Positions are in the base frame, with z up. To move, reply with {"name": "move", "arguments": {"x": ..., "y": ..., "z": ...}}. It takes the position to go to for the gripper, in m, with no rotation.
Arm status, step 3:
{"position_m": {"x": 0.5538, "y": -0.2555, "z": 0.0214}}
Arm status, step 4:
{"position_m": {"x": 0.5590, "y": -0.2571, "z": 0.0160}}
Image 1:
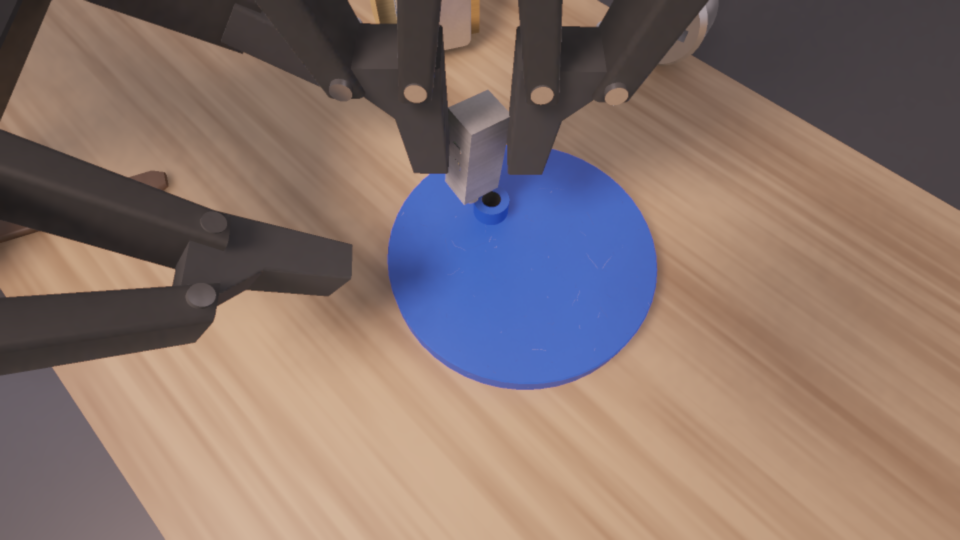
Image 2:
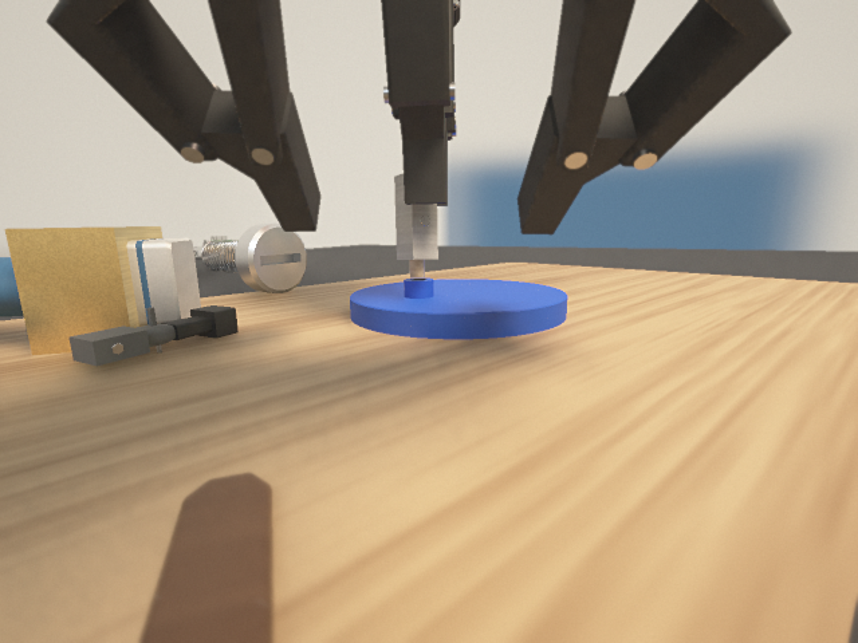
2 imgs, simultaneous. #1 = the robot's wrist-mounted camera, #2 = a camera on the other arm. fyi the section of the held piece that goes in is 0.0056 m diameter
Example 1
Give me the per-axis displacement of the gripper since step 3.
{"x": 0.0052, "y": -0.0016, "z": -0.0054}
